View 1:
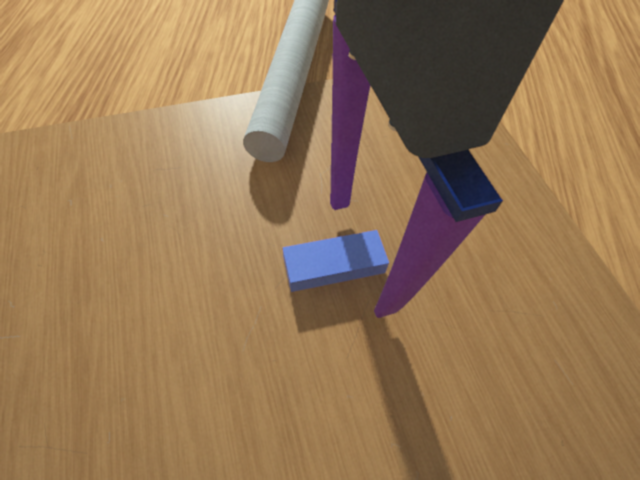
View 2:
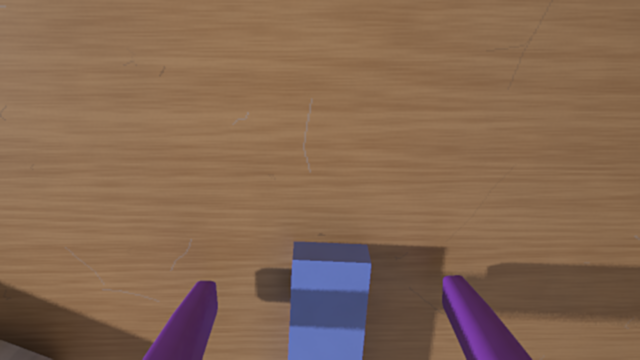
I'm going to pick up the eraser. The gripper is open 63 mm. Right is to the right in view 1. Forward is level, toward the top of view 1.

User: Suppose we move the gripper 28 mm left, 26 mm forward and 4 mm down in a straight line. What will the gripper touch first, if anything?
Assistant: The eraser
